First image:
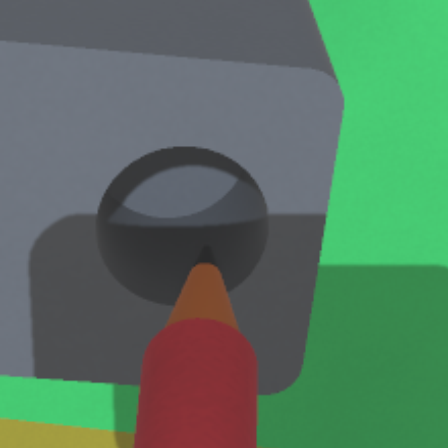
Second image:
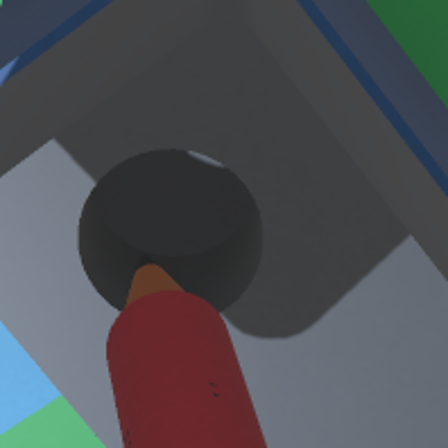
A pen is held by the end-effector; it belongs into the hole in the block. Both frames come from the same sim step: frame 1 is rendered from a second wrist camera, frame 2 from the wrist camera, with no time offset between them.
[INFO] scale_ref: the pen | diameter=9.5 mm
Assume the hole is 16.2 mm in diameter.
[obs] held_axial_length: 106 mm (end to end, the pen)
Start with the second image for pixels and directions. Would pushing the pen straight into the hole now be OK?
Not yet. Tilt the pen's rear end 6.5 degrees to the left, pivoting on its leading end. Then guide it straight in.
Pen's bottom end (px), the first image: (206, 249)
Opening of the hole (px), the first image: (182, 227)
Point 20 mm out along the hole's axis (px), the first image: (197, 321)
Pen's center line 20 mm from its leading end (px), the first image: (200, 362)
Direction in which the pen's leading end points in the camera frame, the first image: [0.04, -0.53, 0.85]
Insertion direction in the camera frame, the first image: [-0.06, -0.48, 0.88]
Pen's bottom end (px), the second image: (145, 260)
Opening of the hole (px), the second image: (170, 238)
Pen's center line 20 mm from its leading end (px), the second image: (167, 344)
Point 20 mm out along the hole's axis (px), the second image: (166, 310)
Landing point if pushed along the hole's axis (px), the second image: (147, 234)
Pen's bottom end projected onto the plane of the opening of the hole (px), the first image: (200, 215)

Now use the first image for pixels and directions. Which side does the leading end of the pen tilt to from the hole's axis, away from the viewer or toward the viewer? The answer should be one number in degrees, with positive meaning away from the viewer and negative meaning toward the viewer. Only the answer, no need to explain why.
-2.4

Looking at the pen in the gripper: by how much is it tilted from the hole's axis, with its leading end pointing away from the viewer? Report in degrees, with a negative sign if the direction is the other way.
-2.4

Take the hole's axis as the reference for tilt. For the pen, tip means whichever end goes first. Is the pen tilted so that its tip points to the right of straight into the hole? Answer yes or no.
yes

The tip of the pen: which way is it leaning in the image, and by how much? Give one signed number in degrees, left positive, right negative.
-6.2°
